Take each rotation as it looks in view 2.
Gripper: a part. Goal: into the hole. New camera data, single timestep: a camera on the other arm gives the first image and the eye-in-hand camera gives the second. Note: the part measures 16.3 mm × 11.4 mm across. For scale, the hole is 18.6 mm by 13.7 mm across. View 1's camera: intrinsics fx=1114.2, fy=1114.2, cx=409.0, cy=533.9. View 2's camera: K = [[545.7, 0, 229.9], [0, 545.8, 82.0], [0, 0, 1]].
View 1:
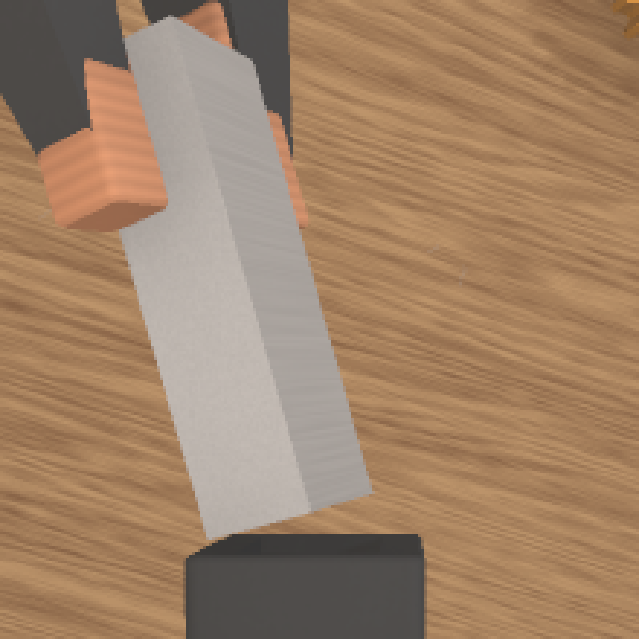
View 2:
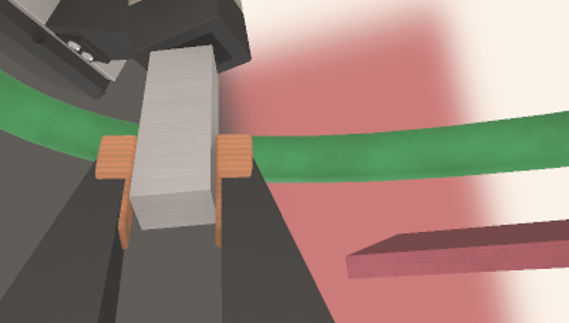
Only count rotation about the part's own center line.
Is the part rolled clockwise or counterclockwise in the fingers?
Counterclockwise
